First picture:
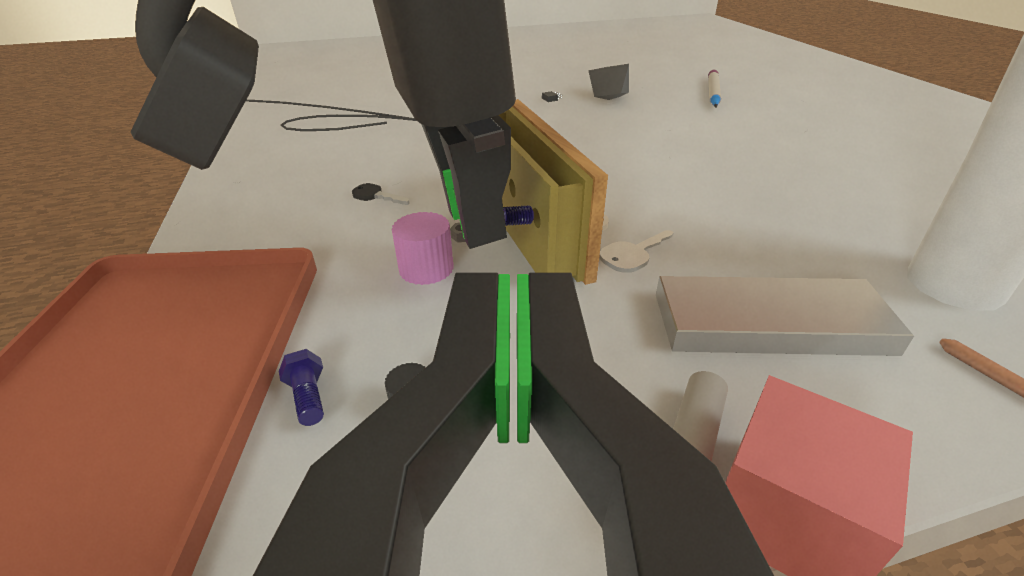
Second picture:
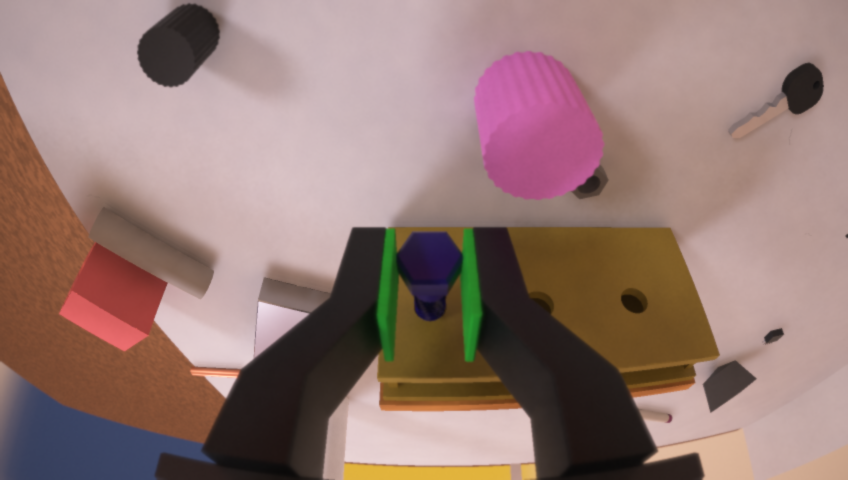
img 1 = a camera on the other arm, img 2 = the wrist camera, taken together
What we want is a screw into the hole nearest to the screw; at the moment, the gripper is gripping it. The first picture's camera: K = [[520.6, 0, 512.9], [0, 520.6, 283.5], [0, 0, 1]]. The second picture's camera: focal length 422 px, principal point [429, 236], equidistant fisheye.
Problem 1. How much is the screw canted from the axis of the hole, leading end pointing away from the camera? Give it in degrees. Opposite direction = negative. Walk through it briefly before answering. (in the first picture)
If it were straight, the screw would be seen about 71° from end-on
It's seen about 67° from end-on
Its back end leans 71 - 67 = 4° nearer to the camera, so its leading end points further from the camera
Answer: 4
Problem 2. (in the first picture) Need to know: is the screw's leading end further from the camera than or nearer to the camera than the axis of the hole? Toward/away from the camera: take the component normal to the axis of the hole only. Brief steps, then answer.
The first picture: leading end at [530, 214], hole at [536, 217]
The second picture: leading end at [430, 307], hole at [430, 306]
Let g be the gap along the axis, d the offset away from the first picture's camera, and s the offset downward in the first picture
s ≈ -2.3 mm
In the first picture it looks 2.9 mm out along the axis: 0.94 g + 0.34 d = 2.9
In the second picture it looks 0.0 mm across the axis (right is positive): 0.85 d - 0.52 s = 0.0
Solving: g = 3.6 mm, d = -1.4 mm
Answer: nearer
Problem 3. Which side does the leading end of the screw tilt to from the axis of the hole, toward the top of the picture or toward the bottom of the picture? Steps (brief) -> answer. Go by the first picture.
Leading end at [530, 214]
10 mm back along its center line: [512, 215]
If it were straight, that would be at [511, 218]
The difference has a component of 2.2 px toward the top of the picture
At about 1.97 px/mm, that's 2.2 / 1.97 = 1.1 mm
Its back end leans asin(1.1 / 10) = 6° that way, so its leading end points toward the bottom of the picture
Answer: down
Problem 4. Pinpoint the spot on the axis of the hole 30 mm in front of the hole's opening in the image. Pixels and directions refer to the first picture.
[481, 228]
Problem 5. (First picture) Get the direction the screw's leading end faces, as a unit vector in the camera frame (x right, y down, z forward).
[0.93, -0.11, 0.35]
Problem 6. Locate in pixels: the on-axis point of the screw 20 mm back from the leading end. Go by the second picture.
[429, 279]
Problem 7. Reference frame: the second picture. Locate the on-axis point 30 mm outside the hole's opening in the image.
[430, 249]
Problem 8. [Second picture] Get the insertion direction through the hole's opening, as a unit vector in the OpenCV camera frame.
[0.00, 0.65, 0.76]
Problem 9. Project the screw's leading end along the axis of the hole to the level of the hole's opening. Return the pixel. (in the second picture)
[430, 313]
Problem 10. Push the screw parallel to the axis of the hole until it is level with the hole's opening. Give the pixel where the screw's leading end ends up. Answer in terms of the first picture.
[536, 213]
